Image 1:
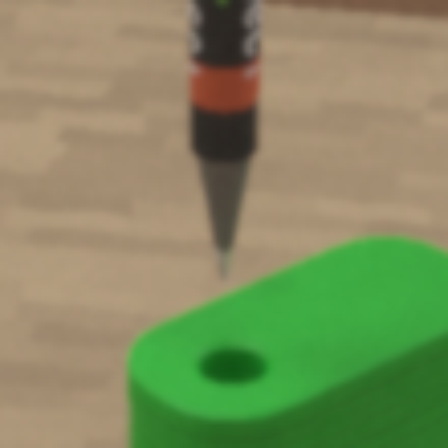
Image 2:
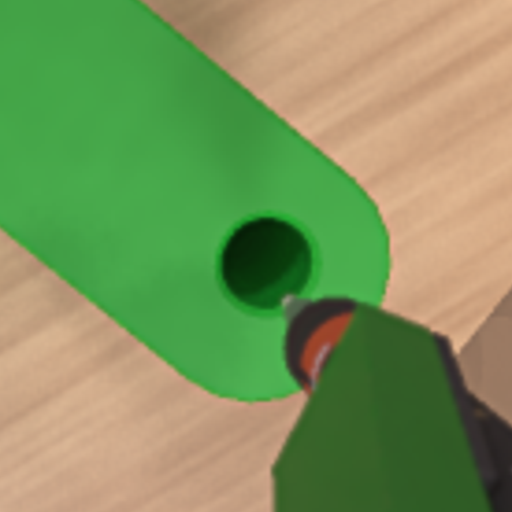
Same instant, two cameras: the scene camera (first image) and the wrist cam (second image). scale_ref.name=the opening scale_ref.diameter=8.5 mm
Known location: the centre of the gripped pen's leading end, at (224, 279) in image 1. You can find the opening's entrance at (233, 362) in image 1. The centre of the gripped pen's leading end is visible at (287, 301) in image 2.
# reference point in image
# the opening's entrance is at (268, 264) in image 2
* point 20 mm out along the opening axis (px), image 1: (233, 216)
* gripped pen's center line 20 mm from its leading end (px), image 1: (224, 129)
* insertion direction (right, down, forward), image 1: [-0.01, 0.89, 0.45]
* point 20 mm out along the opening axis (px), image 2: (316, 308)
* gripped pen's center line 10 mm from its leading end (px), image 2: (312, 325)
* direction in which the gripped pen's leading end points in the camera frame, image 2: [-0.11, -0.05, 0.99]
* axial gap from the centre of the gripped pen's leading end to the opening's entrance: 11.0 mm
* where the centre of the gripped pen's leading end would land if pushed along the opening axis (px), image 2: (262, 277)
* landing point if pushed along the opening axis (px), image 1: (223, 358)
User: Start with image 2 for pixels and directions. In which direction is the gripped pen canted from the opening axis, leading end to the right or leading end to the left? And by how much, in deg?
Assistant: 0 deg
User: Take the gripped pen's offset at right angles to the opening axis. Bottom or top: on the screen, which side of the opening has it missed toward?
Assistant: bottom
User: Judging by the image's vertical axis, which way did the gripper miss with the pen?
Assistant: Down
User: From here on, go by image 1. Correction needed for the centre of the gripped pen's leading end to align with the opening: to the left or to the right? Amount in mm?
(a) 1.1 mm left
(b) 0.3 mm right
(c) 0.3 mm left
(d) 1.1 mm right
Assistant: d
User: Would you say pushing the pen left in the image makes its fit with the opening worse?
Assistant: Yes
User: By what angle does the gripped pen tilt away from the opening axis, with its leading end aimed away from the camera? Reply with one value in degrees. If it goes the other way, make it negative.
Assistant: 0
